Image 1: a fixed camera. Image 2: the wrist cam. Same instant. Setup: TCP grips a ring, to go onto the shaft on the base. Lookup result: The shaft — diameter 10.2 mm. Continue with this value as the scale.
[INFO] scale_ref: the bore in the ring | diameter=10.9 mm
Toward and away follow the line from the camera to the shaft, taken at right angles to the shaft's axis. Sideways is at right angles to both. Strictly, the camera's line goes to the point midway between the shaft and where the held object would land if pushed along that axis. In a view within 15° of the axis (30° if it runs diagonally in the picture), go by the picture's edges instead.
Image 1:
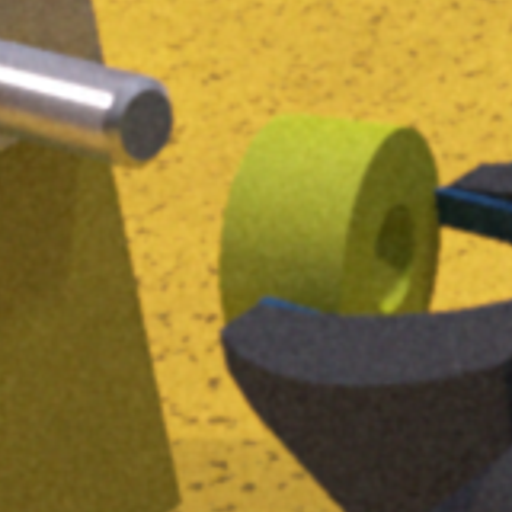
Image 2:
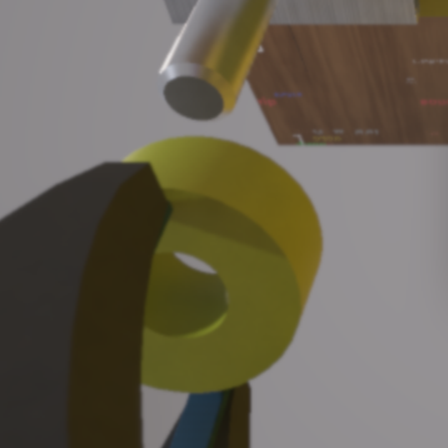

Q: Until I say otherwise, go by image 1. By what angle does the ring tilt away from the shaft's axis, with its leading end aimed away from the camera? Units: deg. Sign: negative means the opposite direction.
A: -17
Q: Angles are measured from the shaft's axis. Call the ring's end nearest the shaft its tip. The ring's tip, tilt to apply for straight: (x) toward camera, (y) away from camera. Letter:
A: y
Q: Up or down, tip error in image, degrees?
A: Down 7°
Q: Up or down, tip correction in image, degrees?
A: Up 7°
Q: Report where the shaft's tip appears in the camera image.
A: [147, 124]
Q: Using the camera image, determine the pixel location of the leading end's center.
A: [275, 241]
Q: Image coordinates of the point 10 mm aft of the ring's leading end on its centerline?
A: [367, 253]
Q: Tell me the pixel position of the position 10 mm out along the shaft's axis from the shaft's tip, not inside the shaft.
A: [214, 142]
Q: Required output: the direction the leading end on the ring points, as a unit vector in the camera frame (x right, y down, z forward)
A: [-0.94, -0.13, 0.32]
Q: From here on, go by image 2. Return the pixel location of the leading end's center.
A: [212, 234]
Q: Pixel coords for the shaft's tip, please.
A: [193, 98]
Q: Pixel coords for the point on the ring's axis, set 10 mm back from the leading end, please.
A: [184, 281]
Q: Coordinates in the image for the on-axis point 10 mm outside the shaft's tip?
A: [169, 150]
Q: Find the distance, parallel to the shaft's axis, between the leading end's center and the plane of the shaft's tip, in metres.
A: 0.0207 m
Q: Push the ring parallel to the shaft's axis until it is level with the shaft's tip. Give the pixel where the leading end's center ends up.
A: [255, 119]
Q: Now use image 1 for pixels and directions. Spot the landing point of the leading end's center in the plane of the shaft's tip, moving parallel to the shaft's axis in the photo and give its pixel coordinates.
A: [134, 200]
